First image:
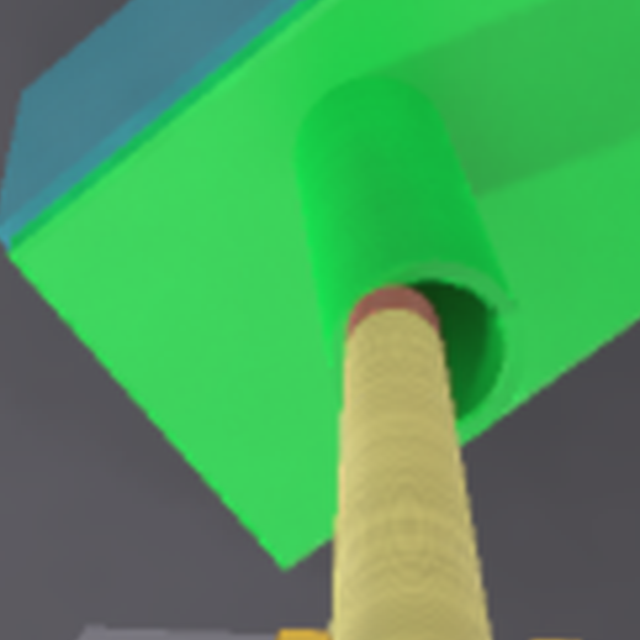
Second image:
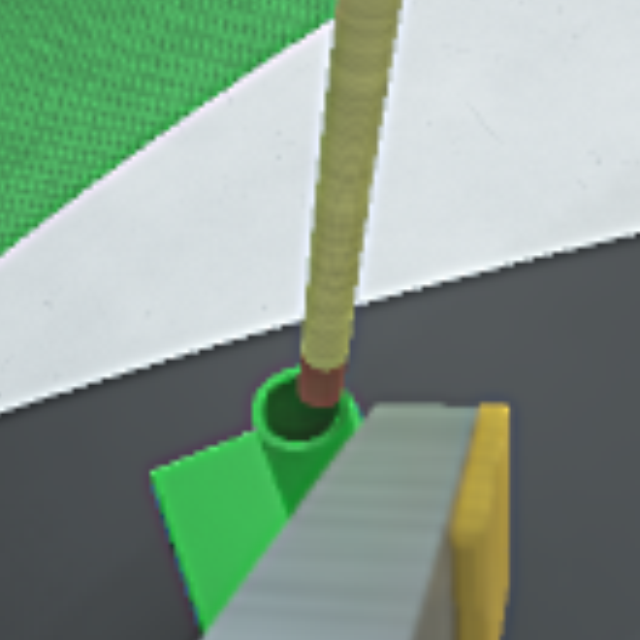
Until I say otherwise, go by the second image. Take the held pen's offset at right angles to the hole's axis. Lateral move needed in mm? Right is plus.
-4 mm

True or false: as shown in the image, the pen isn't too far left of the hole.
True

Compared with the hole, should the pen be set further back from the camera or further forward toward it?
Further forward

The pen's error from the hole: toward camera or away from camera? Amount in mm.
Away from camera, 1 mm.

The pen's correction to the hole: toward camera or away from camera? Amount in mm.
Toward camera, 1 mm.

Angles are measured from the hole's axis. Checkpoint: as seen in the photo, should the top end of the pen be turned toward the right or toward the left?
left

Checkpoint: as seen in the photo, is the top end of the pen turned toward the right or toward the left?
right

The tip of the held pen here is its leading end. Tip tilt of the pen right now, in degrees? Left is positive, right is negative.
+11°
